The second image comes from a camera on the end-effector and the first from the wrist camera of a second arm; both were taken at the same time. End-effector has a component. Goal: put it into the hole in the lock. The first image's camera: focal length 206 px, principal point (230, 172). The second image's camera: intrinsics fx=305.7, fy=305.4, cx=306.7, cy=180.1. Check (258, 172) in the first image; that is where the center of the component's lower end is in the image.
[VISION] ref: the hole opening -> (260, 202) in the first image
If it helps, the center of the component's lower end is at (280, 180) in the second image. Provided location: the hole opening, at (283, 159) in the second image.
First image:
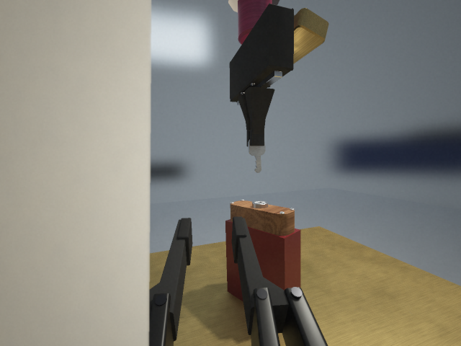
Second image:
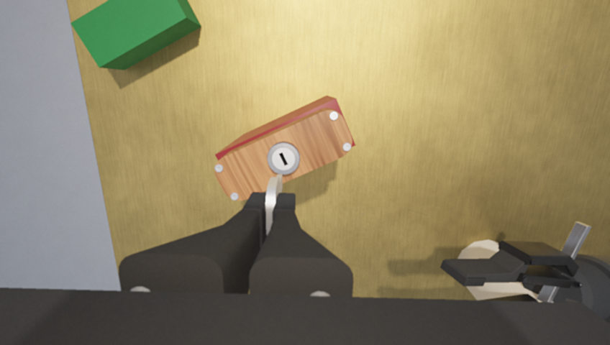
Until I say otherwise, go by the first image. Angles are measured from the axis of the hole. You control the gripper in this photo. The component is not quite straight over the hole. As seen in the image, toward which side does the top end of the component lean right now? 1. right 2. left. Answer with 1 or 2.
2

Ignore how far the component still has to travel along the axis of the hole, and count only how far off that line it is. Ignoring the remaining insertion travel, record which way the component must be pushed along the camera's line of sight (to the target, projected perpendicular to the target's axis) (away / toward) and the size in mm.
Away, 2 mm

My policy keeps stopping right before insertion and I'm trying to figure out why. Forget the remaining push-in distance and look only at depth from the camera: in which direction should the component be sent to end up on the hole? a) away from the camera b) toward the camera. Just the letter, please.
a
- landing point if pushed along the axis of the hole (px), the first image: (258, 202)
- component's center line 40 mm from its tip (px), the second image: (272, 212)
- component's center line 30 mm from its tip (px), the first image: (256, 150)

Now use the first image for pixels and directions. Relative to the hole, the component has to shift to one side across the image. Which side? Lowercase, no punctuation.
right

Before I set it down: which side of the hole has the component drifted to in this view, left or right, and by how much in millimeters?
Left, 2 millimeters
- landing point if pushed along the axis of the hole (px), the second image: (285, 162)
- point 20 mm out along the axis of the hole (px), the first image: (259, 187)
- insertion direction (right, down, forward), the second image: [0.00, -0.29, 0.96]

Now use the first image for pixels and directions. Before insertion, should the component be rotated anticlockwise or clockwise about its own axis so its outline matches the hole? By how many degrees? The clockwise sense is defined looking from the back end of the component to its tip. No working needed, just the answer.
anticlockwise, 25.9°
